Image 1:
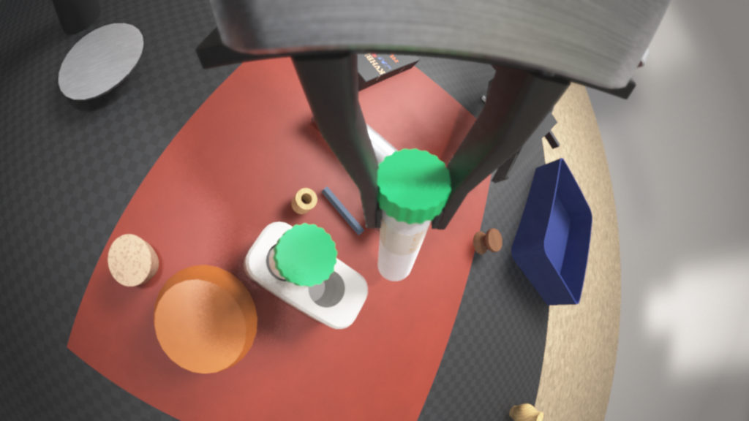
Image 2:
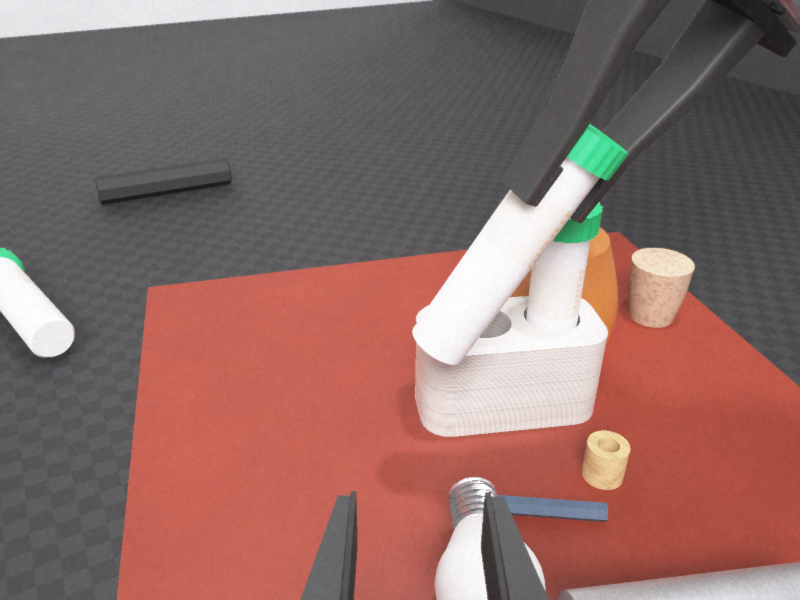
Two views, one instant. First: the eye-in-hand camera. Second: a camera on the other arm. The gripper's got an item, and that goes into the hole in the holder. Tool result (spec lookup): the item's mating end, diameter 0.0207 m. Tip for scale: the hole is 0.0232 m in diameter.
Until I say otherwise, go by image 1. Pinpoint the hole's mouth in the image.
(327, 288)
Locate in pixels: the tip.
(394, 265)
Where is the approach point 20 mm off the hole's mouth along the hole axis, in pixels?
(338, 289)
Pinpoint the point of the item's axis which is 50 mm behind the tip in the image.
(402, 230)
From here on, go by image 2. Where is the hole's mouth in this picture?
(483, 321)
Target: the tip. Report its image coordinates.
(435, 346)
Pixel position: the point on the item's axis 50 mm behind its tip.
(517, 234)
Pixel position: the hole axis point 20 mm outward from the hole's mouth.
(486, 279)
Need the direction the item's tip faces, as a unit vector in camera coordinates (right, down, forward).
[-0.51, 0.76, 0.39]
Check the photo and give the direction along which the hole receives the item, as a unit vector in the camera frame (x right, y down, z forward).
[0.00, 0.85, 0.53]
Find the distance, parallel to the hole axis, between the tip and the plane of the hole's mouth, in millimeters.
13 mm
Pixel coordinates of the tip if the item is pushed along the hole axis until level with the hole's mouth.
(434, 375)
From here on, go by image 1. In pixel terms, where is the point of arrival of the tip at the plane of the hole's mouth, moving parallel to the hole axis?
(384, 266)
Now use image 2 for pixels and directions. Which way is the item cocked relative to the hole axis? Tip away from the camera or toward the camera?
toward
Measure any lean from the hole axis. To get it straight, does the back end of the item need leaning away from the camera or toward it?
Toward the camera
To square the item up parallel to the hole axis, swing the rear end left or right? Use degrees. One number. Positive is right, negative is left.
-30
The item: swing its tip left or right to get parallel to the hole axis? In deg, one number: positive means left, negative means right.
-30
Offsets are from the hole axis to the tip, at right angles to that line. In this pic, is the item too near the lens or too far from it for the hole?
Too near
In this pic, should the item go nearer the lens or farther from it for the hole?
Farther
